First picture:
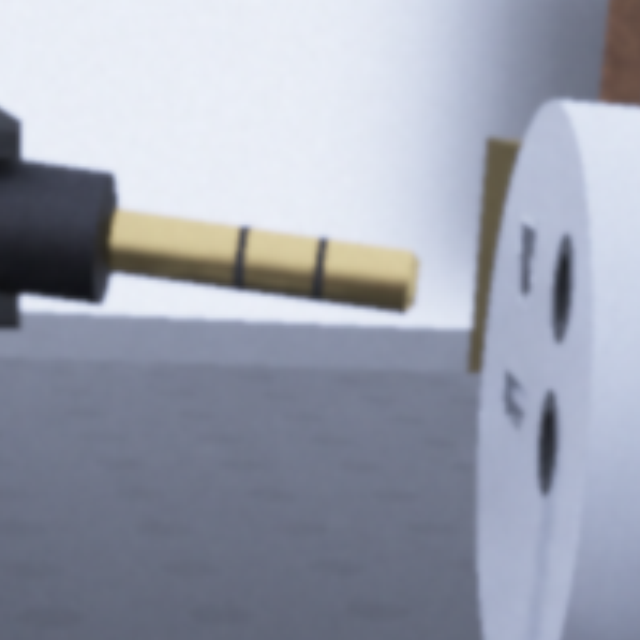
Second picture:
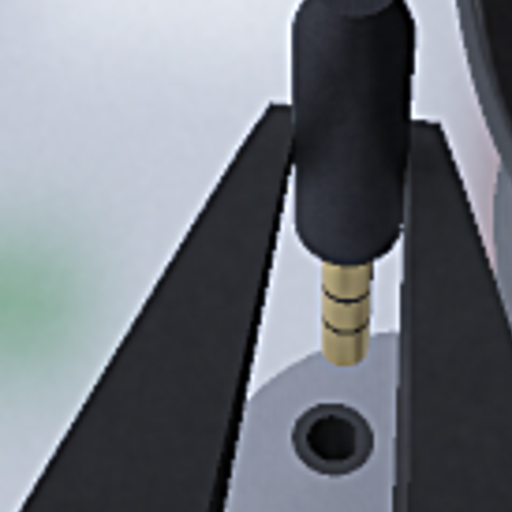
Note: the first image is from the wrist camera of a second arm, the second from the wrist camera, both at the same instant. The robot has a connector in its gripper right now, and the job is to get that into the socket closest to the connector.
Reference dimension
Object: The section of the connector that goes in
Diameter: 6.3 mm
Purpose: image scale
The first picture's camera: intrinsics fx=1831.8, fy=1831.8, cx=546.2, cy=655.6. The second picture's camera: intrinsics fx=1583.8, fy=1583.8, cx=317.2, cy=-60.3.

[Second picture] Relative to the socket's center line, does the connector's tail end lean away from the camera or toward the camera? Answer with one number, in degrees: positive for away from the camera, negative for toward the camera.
-7
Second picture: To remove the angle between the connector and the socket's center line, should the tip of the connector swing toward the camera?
Yes
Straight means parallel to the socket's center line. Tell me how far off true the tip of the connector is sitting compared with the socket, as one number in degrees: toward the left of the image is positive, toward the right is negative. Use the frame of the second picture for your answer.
-3°
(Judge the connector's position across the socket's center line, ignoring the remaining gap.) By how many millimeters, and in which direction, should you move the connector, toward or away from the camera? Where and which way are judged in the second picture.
4 mm toward the camera
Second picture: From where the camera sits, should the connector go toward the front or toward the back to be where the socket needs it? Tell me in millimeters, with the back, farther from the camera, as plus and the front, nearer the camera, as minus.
-4 mm
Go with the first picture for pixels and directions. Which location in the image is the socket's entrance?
(562, 288)
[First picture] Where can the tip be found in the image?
(418, 283)
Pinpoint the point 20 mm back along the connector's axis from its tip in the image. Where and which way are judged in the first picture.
(211, 254)
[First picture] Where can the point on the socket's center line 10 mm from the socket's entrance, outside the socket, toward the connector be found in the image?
(464, 281)
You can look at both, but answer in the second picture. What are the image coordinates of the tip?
(344, 348)
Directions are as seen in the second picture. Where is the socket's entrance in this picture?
(332, 438)
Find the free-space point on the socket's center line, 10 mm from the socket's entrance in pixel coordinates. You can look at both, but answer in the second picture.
(338, 396)
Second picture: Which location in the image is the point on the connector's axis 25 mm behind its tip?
(347, 243)
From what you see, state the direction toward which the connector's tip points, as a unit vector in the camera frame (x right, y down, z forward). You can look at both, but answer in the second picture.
[0.00, 0.69, 0.73]
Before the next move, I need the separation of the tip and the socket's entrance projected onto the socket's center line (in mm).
15
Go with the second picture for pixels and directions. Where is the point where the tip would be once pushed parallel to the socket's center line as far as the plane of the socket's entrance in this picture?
(336, 413)
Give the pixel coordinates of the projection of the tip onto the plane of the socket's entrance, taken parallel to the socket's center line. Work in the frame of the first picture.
(569, 295)
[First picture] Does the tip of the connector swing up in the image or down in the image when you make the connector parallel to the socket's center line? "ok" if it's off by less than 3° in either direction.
Up
